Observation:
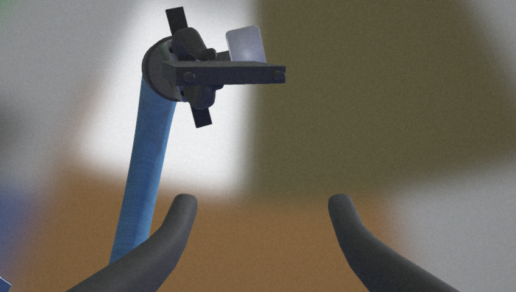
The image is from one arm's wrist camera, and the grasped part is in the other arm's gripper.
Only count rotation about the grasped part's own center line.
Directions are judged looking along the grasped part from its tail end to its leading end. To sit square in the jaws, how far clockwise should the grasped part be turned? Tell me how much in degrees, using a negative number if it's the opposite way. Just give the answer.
12
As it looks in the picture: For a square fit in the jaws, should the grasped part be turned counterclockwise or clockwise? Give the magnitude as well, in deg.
12 deg counterclockwise
